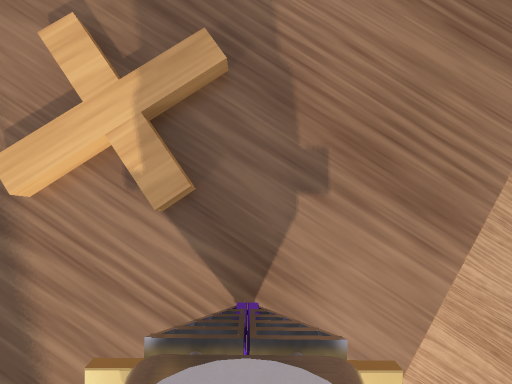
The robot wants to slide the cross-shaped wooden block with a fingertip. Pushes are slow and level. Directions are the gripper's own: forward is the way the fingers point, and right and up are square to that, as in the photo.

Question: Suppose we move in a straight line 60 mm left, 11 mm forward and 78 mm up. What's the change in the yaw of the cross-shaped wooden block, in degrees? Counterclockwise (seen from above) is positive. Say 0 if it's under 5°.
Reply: 0

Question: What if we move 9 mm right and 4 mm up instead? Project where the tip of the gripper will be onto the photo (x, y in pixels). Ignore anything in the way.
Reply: (265, 307)

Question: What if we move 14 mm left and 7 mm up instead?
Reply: (221, 302)
